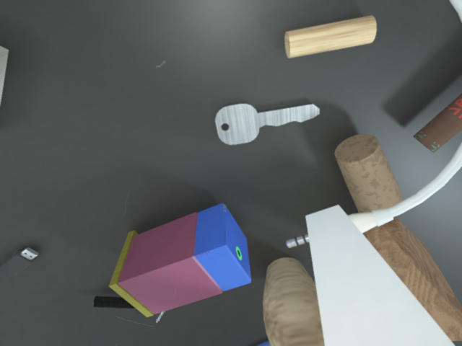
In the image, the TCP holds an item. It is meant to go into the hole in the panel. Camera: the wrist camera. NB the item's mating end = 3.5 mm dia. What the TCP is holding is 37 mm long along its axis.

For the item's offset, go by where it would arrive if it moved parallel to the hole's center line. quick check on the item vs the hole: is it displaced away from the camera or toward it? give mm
toward the camera, 19.5 mm

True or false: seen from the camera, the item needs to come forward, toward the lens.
False

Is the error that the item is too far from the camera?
No

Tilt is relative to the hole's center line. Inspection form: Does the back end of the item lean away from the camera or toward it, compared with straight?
The back end leans 5.3° toward the camera.

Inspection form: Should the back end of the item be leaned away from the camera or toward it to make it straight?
The back end should be leaned 5.3° away from the camera.

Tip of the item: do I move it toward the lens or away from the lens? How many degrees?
Toward the lens, 5.3°

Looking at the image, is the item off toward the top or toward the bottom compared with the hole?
It's off toward the bottom of the image.

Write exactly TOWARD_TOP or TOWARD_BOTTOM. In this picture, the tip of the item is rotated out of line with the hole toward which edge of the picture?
TOWARD_TOP

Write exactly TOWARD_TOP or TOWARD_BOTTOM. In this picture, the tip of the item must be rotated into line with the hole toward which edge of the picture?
TOWARD_BOTTOM
